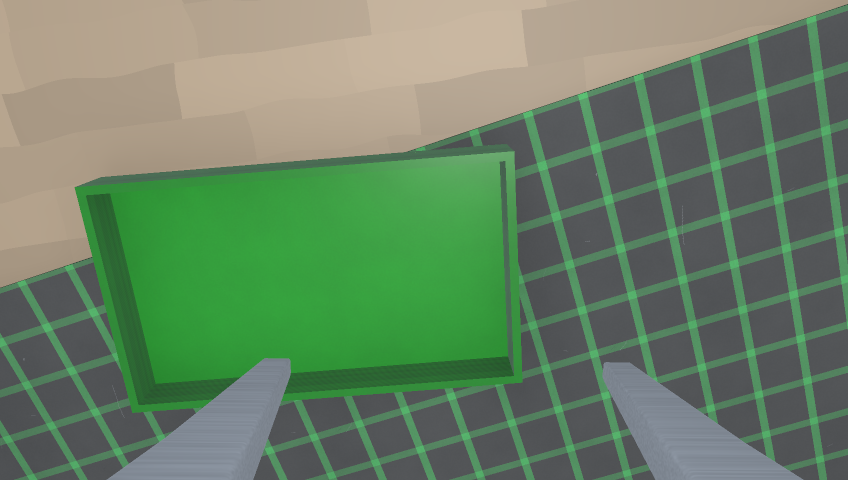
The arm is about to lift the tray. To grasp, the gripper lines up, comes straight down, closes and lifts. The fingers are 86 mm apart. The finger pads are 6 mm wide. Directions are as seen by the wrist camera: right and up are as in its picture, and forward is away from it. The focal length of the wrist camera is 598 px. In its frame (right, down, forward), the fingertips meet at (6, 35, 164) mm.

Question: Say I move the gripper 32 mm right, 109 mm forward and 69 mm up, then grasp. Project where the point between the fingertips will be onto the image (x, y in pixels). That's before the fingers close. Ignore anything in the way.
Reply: (507, 165)

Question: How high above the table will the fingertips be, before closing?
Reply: 12 mm

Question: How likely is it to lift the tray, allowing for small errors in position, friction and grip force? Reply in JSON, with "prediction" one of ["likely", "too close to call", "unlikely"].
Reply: {"prediction": "unlikely"}

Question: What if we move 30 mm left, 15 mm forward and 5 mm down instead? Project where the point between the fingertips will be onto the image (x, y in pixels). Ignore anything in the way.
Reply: (345, 373)

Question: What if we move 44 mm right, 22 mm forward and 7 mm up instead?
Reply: (587, 331)

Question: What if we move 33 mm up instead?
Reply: (447, 248)

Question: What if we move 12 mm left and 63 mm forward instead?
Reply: (408, 332)
